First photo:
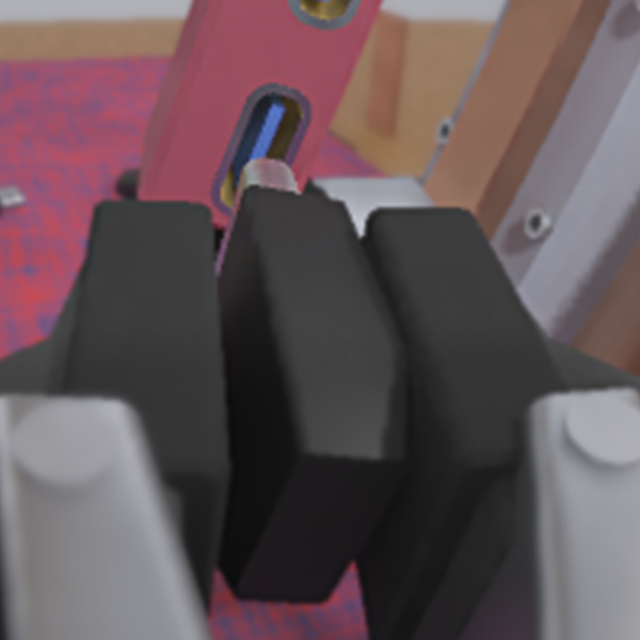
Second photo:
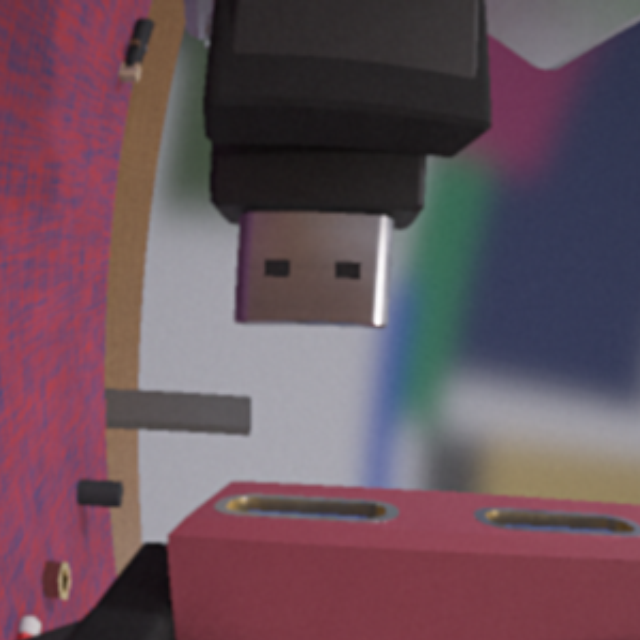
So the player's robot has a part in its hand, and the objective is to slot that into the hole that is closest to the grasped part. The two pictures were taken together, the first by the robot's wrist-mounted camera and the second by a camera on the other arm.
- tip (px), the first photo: (251, 225)
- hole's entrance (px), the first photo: (260, 154)
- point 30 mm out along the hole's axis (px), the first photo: (295, 316)
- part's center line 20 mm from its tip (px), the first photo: (281, 367)
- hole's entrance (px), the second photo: (305, 507)
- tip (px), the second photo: (310, 325)
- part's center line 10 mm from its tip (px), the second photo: (316, 217)
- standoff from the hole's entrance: 16.2 mm
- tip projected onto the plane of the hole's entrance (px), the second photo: (304, 501)
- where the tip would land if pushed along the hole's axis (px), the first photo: (239, 152)
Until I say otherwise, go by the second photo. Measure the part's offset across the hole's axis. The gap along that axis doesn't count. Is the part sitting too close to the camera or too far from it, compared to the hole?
Too far
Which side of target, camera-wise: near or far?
Far.
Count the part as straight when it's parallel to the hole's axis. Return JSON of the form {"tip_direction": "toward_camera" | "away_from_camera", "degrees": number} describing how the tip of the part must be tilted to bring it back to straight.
{"tip_direction": "toward_camera", "degrees": 1.7}
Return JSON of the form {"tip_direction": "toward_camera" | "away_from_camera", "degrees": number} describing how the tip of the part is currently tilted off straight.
{"tip_direction": "away_from_camera", "degrees": 1.7}
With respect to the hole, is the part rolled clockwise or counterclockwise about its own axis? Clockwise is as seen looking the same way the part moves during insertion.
counterclockwise
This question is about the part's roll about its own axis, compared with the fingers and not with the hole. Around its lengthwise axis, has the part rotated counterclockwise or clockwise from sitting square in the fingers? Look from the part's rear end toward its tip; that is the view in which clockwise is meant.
clockwise
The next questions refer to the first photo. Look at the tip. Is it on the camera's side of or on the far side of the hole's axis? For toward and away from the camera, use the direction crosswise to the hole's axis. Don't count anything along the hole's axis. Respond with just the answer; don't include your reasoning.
camera's side
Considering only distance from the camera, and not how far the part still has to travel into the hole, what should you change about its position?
Move it farther from the camera
